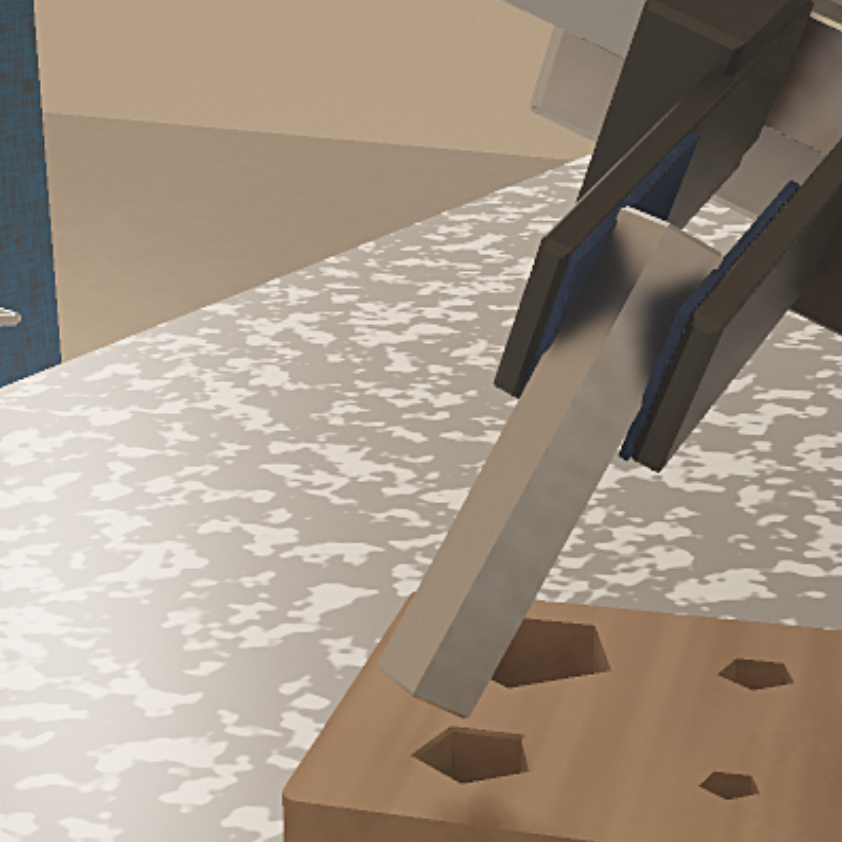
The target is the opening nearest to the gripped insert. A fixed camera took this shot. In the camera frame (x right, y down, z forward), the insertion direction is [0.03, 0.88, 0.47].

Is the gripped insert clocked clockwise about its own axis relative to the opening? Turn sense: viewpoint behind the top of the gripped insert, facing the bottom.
yes

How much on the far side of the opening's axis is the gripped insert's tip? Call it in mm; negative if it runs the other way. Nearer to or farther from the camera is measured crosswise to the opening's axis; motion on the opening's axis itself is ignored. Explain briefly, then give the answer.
Bottom at (424, 693), opening at (476, 753)
Gap along the axis ≈ 9.3 mm
Pushed straight in, it lands at (424, 761)
Its miss has a component of 9.0 px to the near side
Scale that way ≈ 3.8 px/mm
Offset = 9.0 / 3.8 = 2.4 mm
Answer: -2.4

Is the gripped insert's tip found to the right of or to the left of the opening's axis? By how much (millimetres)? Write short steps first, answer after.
Bottom at (424, 693), opening at (476, 753)
Gap along the axis ≈ 9.3 mm
Pushed straight in, it lands at (424, 761)
Its miss has a component of 52.1 px left
Scale that way ≈ 8.2 px/mm
Offset = 52.1 / 8.2 = 6.4 mm
Answer: 6.4 mm left

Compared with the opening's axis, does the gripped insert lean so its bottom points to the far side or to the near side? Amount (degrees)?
15° to the near side

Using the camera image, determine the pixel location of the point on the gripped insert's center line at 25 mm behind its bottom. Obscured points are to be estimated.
(526, 507)

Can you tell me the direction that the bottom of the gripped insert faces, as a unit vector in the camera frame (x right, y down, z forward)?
[-0.45, 0.86, 0.25]

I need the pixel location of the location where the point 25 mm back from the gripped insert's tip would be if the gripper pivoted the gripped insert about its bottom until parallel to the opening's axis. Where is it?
(427, 495)

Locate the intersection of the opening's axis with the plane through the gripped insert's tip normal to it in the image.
(478, 685)
